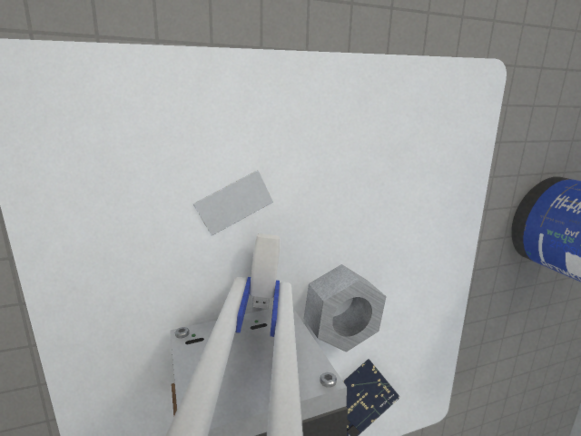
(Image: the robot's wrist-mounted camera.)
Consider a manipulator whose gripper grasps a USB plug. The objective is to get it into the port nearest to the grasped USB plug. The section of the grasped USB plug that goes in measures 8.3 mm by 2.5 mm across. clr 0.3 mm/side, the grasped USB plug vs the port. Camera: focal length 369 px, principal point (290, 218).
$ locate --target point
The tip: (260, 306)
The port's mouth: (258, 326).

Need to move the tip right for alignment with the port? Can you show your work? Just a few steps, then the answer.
Tip at (260, 306), port at (258, 326)
Gap along the axis ≈ 7.8 mm
Pushed straight in, it lands at (260, 320)
Its miss has a component of 2.6 px right
Scale that way ≈ 1.98 px/mm
Offset = 2.6 / 1.98 = 1.3 mm
Answer: no
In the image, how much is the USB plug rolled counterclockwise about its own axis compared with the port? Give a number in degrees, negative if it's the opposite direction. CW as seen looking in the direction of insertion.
-20
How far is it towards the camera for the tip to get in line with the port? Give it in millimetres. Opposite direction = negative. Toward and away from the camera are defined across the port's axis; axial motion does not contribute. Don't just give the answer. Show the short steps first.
Tip at (260, 306), port at (258, 326)
Gap along the axis ≈ 7.8 mm
Pushed straight in, it lands at (260, 320)
Its miss has a component of 6.1 px away from the camera
Scale that way ≈ 1.16 px/mm
Offset = 6.1 / 1.16 = 5.3 mm
Answer: 5.3
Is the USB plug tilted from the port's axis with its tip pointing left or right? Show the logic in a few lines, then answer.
Tip at (260, 306)
30 mm back along its center line: (266, 252)
If it were straight, that would be at (257, 252)
The difference has a component of 9.1 px right
At about 2.07 px/mm, that's 9.1 / 2.07 = 4.4 mm
Its back end leans asin(4.4 / 30) = 8° that way, so its tip points left
Answer: left
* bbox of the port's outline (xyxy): [250, 323, 267, 329]
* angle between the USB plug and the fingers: 90 deg
